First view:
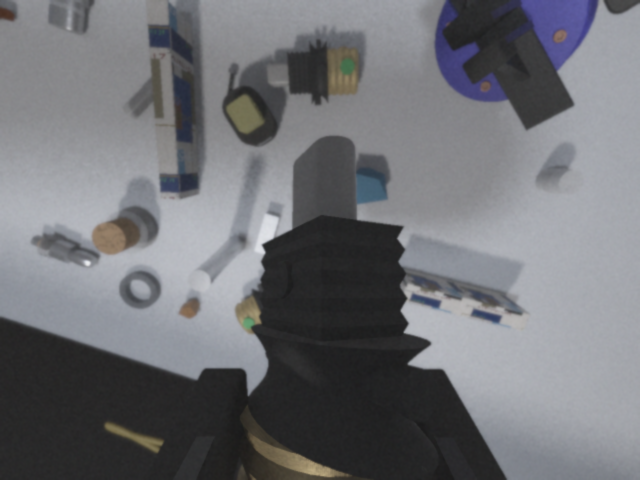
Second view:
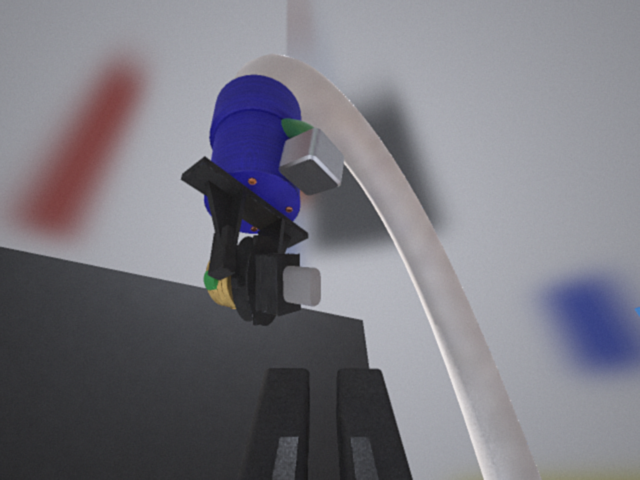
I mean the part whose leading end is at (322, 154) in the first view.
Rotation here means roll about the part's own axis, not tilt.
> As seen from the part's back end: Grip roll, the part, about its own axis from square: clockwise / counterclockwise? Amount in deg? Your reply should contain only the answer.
28 degrees clockwise

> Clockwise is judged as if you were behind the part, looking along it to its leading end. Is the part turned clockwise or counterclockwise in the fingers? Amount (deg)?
28 degrees clockwise

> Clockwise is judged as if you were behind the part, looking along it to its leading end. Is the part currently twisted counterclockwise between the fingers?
no

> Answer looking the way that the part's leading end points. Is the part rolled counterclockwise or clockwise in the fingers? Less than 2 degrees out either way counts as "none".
clockwise
